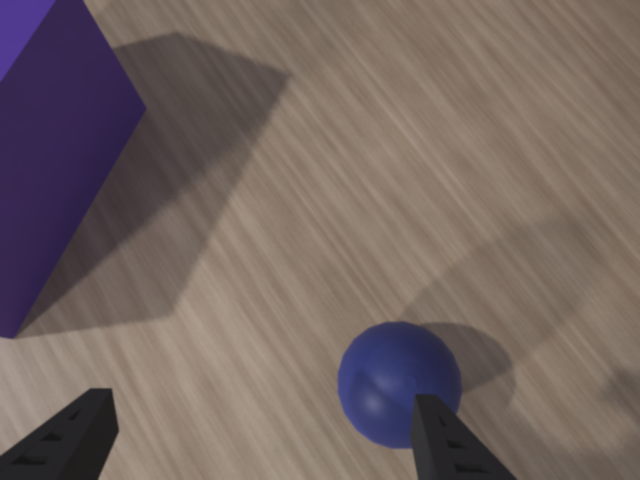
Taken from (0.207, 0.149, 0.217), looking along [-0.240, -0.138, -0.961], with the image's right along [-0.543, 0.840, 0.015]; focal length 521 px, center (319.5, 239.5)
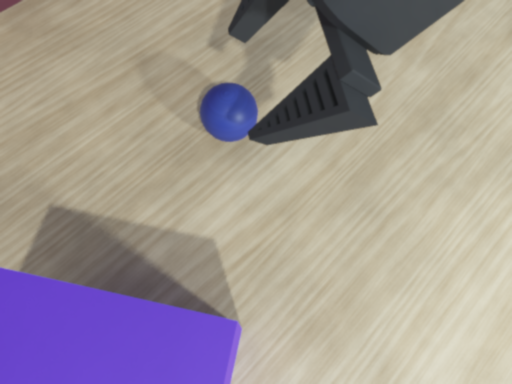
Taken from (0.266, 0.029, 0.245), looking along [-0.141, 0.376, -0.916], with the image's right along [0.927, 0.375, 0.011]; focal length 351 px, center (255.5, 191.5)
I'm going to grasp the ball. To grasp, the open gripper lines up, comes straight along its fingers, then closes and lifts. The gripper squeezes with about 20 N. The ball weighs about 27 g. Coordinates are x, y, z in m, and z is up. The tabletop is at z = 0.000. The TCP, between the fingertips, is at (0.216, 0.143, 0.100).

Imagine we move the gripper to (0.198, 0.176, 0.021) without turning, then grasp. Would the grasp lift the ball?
Yes

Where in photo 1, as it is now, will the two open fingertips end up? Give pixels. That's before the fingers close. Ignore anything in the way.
(300, 410) and (475, 413)

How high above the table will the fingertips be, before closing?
0.021 m

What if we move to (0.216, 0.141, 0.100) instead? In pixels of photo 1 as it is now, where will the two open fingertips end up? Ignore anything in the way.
(107, 403) and (403, 409)

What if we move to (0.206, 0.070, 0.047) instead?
(19, 253) and (208, 257)

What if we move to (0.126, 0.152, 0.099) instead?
(369, 116) and (616, 121)
